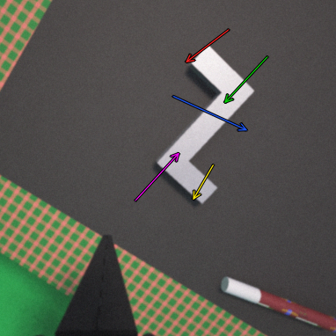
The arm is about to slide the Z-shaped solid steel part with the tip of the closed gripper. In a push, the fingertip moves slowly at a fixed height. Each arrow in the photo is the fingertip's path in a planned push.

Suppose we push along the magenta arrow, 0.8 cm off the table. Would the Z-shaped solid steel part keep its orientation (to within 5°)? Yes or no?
Yes
